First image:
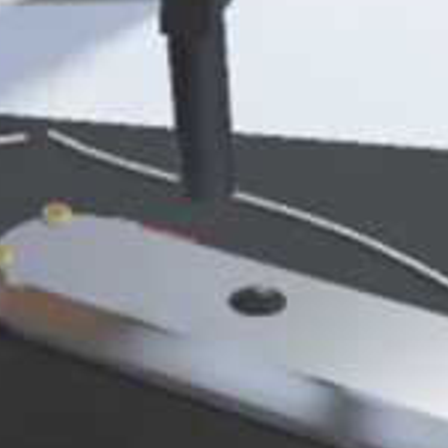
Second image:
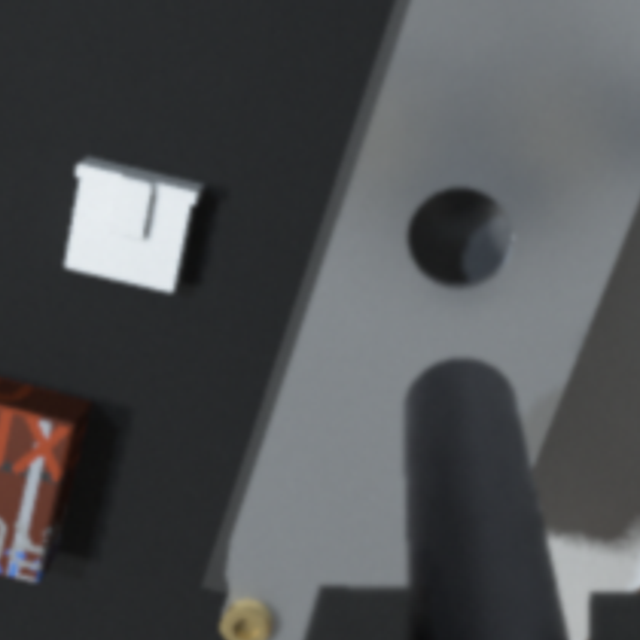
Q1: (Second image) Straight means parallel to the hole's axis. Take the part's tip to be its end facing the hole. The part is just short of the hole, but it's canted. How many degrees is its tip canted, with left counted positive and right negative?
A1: +3.5°

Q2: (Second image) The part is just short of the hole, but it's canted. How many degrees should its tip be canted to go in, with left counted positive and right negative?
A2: -3.5°

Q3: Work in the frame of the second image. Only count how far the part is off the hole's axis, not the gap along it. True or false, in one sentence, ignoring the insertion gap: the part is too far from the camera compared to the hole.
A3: True, it is too far from the camera.

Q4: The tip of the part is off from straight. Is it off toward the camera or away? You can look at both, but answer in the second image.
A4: toward

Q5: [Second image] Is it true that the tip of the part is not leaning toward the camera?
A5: No
